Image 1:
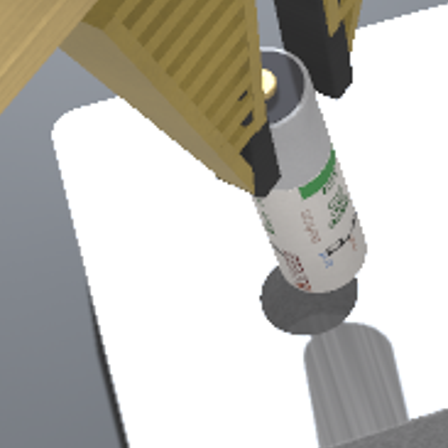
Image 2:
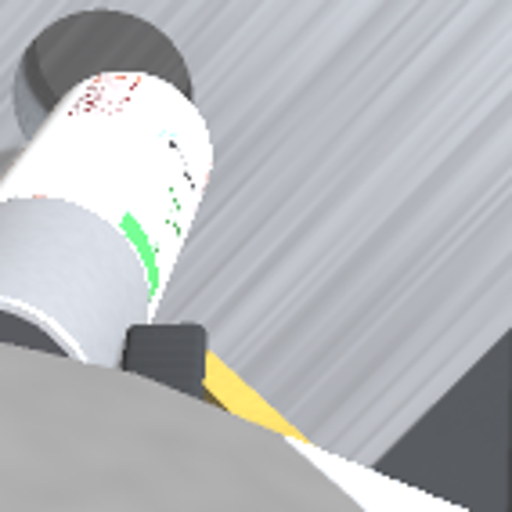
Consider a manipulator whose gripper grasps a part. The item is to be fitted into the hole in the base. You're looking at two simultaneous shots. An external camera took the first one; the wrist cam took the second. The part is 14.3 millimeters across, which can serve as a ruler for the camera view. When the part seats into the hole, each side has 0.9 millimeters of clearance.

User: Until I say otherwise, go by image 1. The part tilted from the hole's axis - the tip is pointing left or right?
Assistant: Right

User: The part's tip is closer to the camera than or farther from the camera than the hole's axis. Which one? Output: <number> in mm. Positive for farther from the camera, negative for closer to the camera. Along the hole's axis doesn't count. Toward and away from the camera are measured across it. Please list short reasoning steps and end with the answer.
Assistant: Image 1: tip at (323, 253), hole at (309, 293)
Image 2: tip at (127, 152), hole at (102, 97)
Let g be the gap along the axis, d the offset away from image 1's camera, and s the offset to the right in image 1
s ≈ 3.5 mm
In image 1 it looks 5.6 mm out along the axis: 0.56 g + 0.83 d - 0.01 s = 5.6
In image 2 it looks 3.9 mm out along the axis: 0.28 g - 0.83 d + 0.48 s = 3.9
Solving: g = 9.4 mm, d = 0.5 mm
So: 0.5

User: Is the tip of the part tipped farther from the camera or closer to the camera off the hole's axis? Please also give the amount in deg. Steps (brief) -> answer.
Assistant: Tip at (323, 253)
30 mm back along its center line: (287, 158)
If it were straight, that would be at (299, 142)
The difference has a component of 11.9 px closer to the camera
At about 5.33 px/mm, that's 11.9 / 5.33 = 2.2 mm
Its tail end leans asin(2.2 / 30) = 4° that way, so its tip points farther from the camera
So: 4° farther
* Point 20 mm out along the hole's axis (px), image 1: (293, 223)
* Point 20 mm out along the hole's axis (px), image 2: (83, 166)
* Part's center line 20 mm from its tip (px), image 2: (80, 233)
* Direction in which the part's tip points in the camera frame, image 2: [0.10, -0.25, 0.96]
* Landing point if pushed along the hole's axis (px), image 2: (134, 120)
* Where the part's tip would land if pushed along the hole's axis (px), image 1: (330, 286)
